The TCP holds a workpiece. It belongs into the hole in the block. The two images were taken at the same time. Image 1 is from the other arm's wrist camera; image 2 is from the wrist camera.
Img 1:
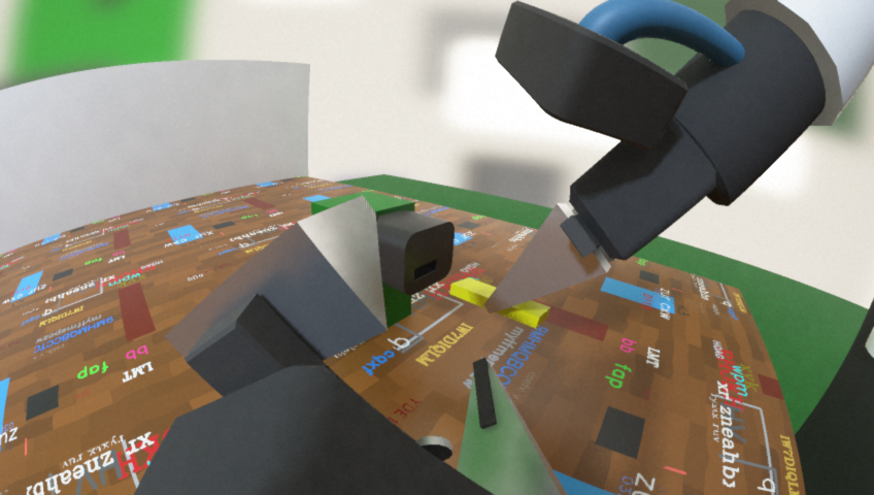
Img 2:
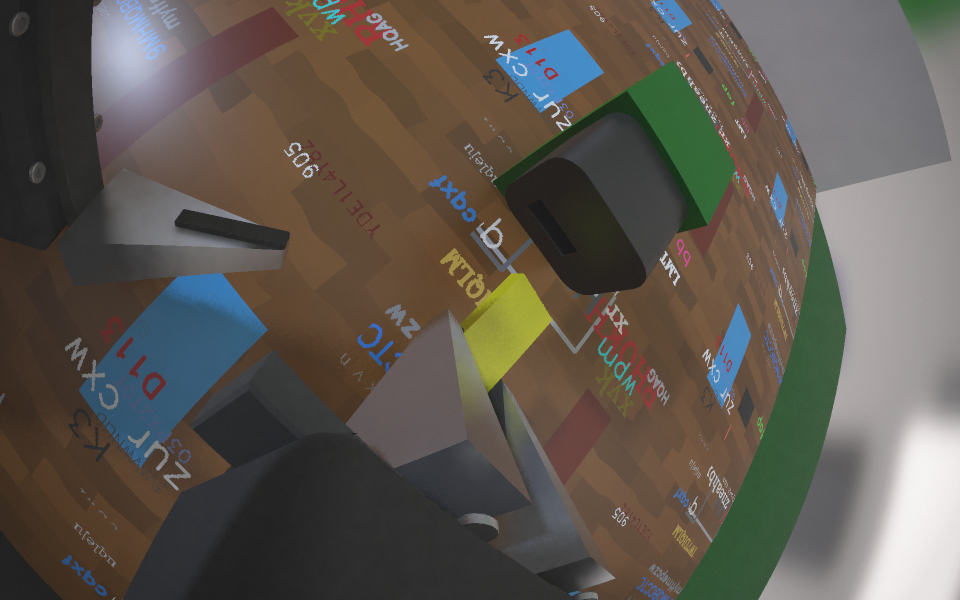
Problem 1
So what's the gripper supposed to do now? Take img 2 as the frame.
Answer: Twist the workpiece 9 degrees counterclockwise, as seen from its back end. Shift the workpiece 9.9 mm left and 13.3 mm towards the camera. Then guide it straight in.
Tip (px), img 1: [459, 285]
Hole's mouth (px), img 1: [426, 269]
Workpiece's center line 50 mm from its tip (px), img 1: [542, 316]
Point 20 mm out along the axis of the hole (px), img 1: [456, 281]
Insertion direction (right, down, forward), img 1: [-0.79, -0.27, 0.55]
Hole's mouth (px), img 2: [551, 228]
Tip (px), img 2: [532, 296]
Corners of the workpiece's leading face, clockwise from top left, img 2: [511, 273], [524, 272], [552, 319], [540, 318]
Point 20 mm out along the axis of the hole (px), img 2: [508, 270]
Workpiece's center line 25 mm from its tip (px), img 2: [477, 354]
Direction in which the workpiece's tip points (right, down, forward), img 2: [0.66, -0.64, 0.39]
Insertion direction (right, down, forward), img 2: [0.66, -0.64, 0.39]
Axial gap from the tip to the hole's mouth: 13.5 mm
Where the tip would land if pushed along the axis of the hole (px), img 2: [557, 269]
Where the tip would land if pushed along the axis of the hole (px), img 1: [440, 277]
